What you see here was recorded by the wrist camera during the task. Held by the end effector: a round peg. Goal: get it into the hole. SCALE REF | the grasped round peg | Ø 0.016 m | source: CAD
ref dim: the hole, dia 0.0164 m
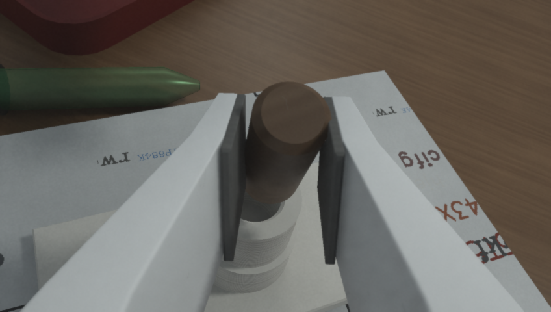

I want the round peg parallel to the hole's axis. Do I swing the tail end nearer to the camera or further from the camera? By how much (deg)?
Further, 17°

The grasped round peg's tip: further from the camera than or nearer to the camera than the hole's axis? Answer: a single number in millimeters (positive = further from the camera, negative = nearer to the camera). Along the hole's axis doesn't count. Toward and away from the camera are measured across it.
-1.3

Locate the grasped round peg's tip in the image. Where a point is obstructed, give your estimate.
[269, 176]

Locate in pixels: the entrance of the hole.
[254, 195]

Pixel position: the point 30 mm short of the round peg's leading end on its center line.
[285, 133]

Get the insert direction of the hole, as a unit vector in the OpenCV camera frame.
[-0.16, 0.60, 0.78]

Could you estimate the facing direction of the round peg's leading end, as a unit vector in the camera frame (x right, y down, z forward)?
[-0.13, 0.35, 0.93]

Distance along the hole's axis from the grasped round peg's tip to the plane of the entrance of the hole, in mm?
12.7 mm

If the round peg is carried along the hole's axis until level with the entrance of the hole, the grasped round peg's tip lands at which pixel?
[263, 201]

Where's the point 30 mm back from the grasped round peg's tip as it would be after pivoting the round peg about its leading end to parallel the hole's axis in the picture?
[288, 100]
